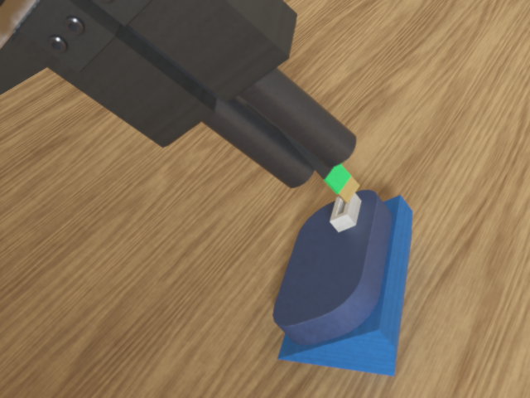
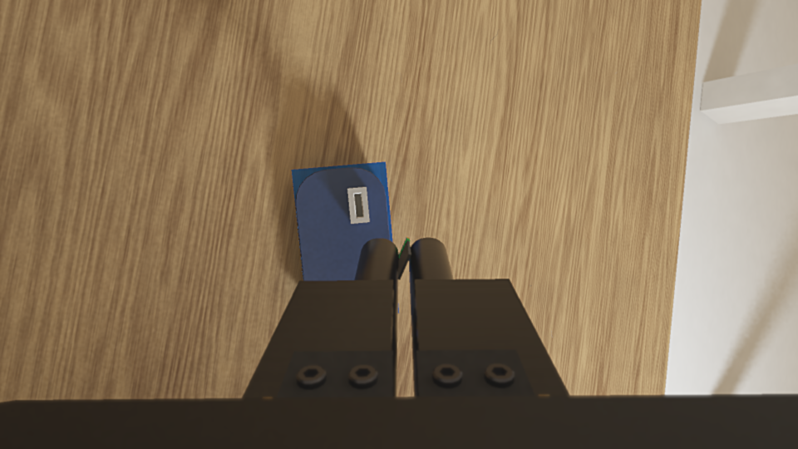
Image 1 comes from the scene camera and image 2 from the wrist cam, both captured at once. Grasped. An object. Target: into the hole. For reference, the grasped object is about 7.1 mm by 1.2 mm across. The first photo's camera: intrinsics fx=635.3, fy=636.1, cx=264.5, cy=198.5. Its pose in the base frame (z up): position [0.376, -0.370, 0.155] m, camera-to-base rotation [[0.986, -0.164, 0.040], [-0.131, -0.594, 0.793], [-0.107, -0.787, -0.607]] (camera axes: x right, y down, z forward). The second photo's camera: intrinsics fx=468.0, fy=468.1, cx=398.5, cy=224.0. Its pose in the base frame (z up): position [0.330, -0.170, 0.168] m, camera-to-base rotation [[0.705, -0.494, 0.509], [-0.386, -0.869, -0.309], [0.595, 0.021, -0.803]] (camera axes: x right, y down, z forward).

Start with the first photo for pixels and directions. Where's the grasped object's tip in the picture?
(352,194)
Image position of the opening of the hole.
(341,205)
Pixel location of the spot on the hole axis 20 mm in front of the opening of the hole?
(305,160)
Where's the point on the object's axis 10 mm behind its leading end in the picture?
(330,170)
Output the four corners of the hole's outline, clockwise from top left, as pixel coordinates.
(340,199), (346,196), (342,212), (336,215)
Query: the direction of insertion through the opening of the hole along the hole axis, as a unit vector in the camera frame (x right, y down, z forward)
[0.61, 0.70, 0.37]
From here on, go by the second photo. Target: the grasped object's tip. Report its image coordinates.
(403,246)
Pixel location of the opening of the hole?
(358,205)
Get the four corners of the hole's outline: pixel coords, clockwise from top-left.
(354,194), (361,193), (363,216), (356,217)
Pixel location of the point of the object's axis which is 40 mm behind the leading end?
(404,266)
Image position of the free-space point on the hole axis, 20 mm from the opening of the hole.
(357,208)
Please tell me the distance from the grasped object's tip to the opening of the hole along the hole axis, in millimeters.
11 mm
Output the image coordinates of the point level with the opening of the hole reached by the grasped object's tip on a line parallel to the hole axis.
(401,242)
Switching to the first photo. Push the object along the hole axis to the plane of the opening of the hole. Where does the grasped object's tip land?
(372,219)
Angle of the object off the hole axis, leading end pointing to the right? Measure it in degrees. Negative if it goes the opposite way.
4
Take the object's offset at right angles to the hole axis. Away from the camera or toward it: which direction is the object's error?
Toward the camera.
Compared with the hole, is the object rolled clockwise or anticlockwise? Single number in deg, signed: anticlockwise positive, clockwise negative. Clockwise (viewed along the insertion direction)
-28
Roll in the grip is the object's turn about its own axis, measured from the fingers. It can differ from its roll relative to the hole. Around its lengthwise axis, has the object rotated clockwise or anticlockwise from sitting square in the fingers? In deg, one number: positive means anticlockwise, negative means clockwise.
-24
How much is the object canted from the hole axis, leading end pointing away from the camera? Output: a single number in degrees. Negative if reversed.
-3
